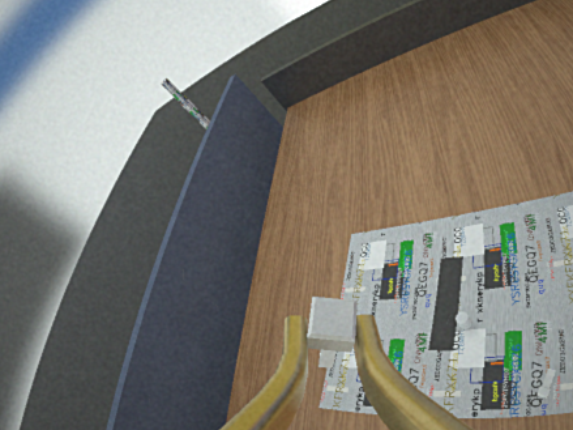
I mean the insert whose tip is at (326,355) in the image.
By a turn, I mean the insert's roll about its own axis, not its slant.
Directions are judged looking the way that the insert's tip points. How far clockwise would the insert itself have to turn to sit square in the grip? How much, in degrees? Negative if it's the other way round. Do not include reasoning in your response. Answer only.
-7
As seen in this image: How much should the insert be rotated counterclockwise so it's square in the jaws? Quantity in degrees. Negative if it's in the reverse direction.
7
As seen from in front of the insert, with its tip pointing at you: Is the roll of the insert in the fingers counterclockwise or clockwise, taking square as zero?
Counterclockwise
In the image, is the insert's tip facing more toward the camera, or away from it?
Away
